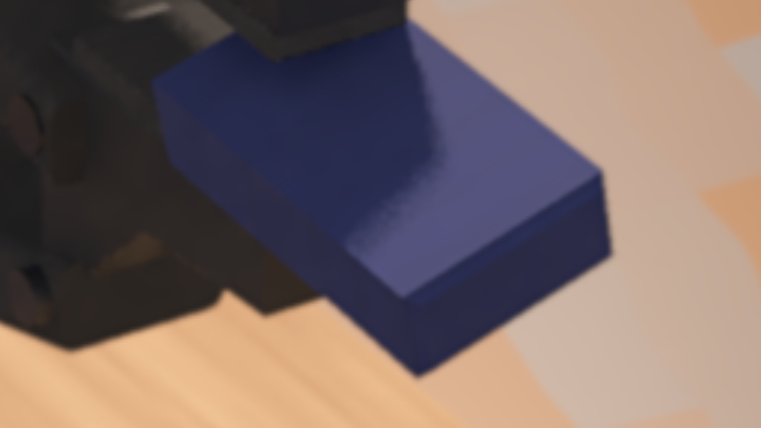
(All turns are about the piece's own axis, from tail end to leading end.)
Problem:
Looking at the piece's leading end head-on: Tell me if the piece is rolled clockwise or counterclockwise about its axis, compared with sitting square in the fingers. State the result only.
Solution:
counterclockwise
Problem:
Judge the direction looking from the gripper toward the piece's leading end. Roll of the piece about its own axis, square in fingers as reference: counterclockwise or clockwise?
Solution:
clockwise
